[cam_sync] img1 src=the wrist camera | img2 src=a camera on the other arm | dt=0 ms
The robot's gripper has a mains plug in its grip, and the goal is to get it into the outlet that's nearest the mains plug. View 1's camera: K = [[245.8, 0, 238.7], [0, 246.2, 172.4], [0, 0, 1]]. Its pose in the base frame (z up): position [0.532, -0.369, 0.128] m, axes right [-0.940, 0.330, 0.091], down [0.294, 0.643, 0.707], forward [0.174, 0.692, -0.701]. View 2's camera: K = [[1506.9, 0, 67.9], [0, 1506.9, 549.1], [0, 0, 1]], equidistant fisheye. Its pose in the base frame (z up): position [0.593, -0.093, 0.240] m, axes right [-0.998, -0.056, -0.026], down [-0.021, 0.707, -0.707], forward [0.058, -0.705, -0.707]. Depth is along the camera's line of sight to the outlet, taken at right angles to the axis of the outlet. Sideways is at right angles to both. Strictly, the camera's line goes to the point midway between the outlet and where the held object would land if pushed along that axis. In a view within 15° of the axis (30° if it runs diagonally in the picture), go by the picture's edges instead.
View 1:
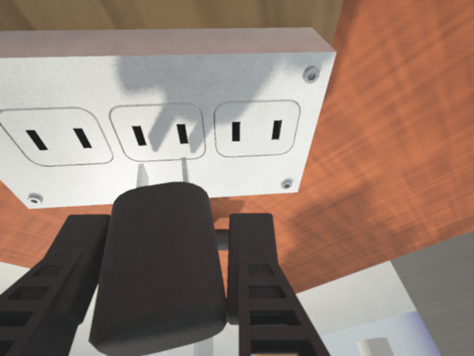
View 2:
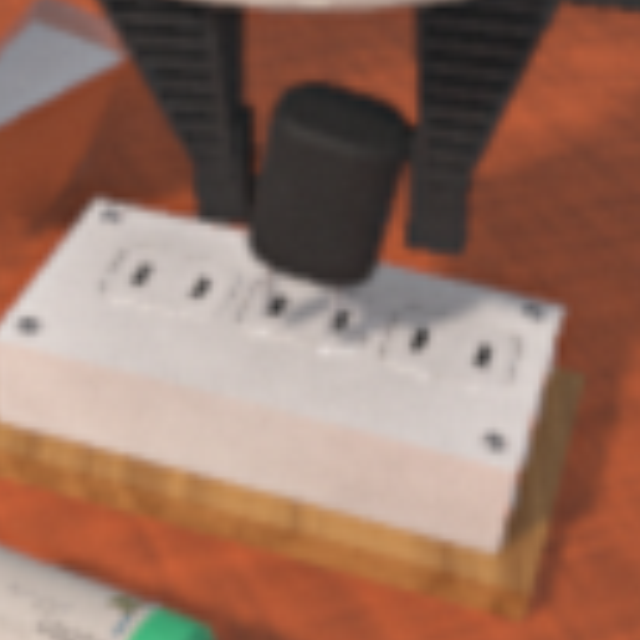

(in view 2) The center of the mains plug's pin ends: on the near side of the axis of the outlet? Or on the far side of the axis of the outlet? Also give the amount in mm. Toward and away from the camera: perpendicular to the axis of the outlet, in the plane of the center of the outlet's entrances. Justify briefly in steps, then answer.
View 2: tip at [296, 319], outlet at [309, 313]
View 1: tip at [164, 166], outlet at [161, 135]
Let g be the gap along the axis, d the offset away from view 2's camera, and s the offset to the right in view 2
s ≈ -2.3 mm
In view 2 it looks -1.4 mm out along the axis: 0.81 g + 0.58 d = -1.4
In view 1 it looks 9.4 mm out along the axis: 0.61 g - 0.65 d - 0.45 s = 9.4
Solving: g = 4.5 mm, d = -8.7 mm
So: 8.7 mm to the near side

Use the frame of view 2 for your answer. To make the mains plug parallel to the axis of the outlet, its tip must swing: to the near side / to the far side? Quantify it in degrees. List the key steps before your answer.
If it were straight, the mains plug would be seen about 54° from end-on
It's seen about 52° from end-on
Its back end leans 54 - 52 = 2° to the near side, so its tip points to the far side
So: 2 deg to the near side

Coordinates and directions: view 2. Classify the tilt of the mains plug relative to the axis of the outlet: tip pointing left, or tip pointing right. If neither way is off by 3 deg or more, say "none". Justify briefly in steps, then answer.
Tip at [296, 319]
30 mm back along its center line: [327, 190]
If it were straight, that would be at [307, 185]
The difference has a component of 19.5 px right
At about 5.6 px/mm, that's 19.5 / 5.6 = 3.5 mm
Its back end leans asin(3.5 / 30) = 7° that way, so its tip points left
So: left
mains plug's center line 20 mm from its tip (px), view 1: [165, 219]
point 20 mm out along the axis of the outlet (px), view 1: [150, 184]
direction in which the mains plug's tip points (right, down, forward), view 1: [-0.21, -0.70, 0.68]
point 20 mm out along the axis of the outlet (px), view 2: [316, 228]
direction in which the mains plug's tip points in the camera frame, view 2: [-0.08, 0.67, 0.74]
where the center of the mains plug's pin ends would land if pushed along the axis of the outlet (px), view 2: [295, 338]
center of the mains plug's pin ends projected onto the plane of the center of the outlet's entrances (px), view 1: [166, 157]

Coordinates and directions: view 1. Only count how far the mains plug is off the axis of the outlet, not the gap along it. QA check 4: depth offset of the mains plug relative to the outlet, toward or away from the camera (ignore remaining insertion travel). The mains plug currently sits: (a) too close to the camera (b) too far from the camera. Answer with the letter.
b

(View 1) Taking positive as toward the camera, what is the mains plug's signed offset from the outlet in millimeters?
-8.5 mm

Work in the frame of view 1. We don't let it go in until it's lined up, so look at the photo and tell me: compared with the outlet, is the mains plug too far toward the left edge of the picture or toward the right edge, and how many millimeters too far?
Toward the right edge, 2.8 mm

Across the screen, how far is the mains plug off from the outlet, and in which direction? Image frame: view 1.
2.8 mm to the right
